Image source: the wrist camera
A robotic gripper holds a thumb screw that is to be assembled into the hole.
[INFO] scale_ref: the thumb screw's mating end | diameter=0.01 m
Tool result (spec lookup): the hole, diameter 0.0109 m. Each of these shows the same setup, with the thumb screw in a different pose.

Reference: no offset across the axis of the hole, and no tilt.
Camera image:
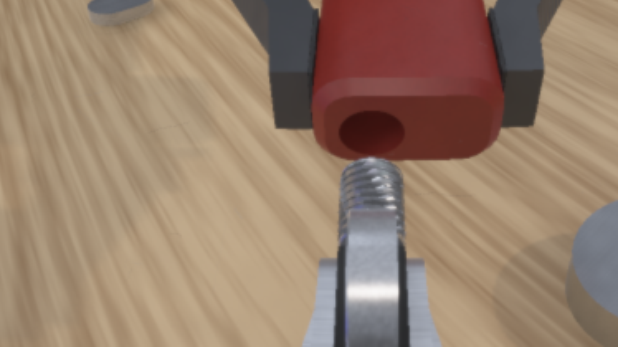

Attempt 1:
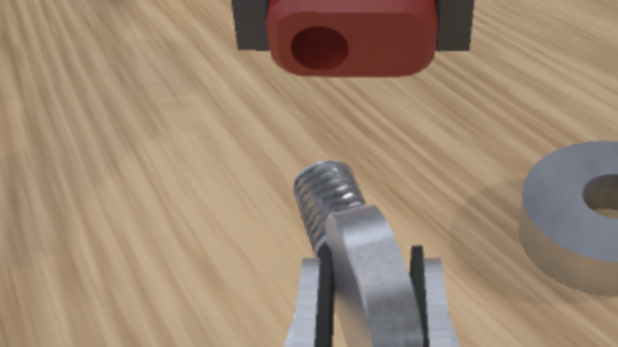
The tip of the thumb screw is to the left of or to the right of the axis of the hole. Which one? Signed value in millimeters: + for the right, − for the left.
2.2
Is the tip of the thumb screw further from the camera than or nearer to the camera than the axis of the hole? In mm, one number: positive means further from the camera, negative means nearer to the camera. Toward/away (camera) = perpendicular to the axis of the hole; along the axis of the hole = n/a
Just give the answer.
0.9
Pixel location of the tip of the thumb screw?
(322, 180)
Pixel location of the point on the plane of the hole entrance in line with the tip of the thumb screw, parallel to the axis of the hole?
(330, 53)

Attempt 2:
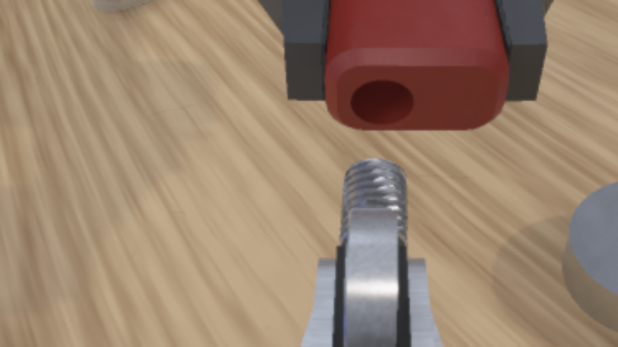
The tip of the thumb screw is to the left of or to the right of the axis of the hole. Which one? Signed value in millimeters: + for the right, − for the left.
-1.3
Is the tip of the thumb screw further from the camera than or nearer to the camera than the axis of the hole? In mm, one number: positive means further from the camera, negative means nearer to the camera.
0.6
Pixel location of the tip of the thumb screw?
(375, 177)
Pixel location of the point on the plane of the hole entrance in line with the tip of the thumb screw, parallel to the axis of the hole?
(374, 105)
